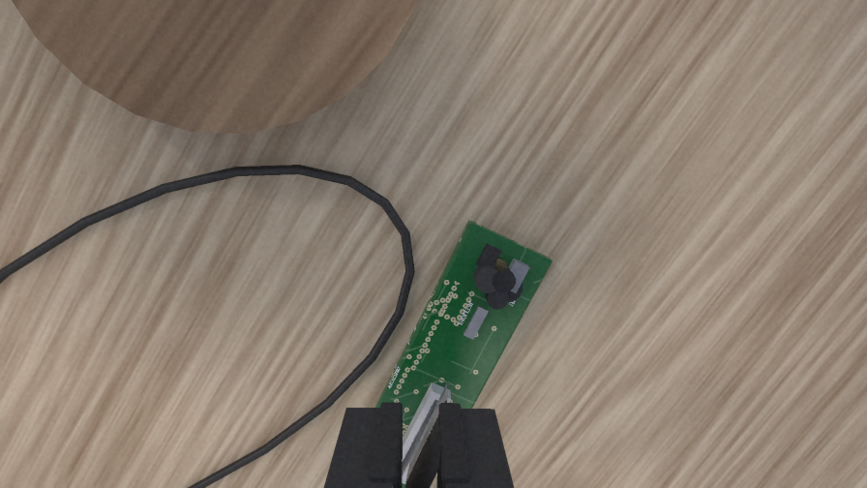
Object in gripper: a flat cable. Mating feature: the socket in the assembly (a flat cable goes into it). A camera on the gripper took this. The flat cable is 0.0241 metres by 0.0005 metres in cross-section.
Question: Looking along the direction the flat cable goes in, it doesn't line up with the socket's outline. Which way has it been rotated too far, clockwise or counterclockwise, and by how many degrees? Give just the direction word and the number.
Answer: counterclockwise 2
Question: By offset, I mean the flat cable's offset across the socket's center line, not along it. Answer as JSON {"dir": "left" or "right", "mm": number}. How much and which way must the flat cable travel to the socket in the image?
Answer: {"dir": "left", "mm": 2.9}
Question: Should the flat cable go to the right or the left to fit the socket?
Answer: It should go to the left.
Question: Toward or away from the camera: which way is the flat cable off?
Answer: Toward the camera
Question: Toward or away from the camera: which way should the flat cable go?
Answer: Away from the camera
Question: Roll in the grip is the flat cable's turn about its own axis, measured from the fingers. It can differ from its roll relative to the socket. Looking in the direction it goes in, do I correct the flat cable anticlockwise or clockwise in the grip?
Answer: anticlockwise
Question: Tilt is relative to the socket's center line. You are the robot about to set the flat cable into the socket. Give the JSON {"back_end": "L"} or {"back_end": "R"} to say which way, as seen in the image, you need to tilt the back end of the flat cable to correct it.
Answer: {"back_end": "R"}
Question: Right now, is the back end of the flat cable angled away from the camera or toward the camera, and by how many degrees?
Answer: Toward the camera, 3 degrees
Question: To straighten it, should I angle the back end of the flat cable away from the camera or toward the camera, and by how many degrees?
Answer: Away from the camera, 3 degrees
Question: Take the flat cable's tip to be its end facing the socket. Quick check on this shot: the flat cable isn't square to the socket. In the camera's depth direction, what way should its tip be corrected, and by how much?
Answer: Toward the camera, 3°
